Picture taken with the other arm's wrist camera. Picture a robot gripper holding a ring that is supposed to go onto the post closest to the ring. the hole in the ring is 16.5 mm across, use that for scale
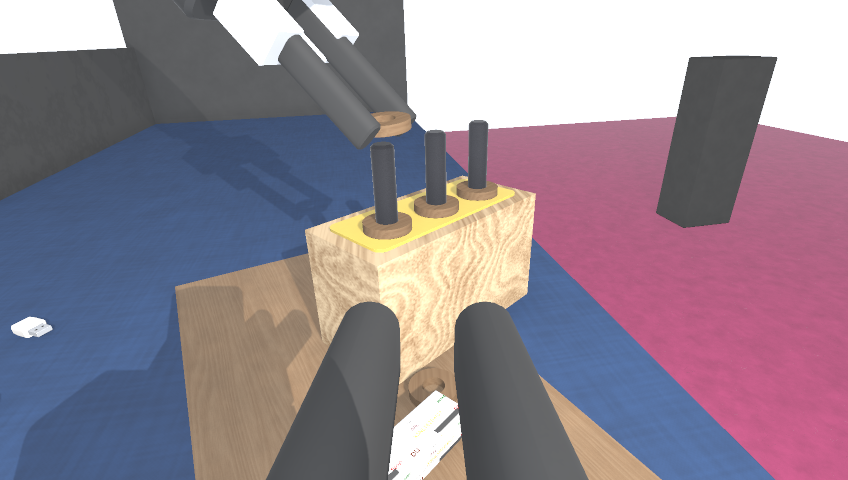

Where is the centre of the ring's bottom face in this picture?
(384, 129)
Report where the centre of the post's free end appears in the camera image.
(381, 143)
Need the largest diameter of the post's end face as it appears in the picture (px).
18 px
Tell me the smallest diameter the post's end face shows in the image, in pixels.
4 px
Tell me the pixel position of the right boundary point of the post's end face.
(390, 143)
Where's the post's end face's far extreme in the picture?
(381, 141)
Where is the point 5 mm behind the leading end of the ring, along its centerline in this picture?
(383, 121)
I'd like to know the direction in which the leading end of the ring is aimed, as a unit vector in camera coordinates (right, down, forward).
[0.07, 0.86, 0.51]
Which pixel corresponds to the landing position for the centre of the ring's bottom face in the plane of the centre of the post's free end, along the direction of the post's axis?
(385, 144)
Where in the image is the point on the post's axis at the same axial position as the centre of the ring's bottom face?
(380, 129)
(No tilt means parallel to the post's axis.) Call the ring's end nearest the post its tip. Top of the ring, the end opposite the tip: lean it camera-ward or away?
Away
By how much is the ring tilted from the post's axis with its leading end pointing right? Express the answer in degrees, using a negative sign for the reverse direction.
3.1
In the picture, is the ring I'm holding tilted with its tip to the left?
No
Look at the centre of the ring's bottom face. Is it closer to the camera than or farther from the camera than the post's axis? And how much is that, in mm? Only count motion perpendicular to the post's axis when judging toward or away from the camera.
Hard to tell from this view: probably between 11 mm closer and 2 mm farther. I'd look again from closer, or from another side.
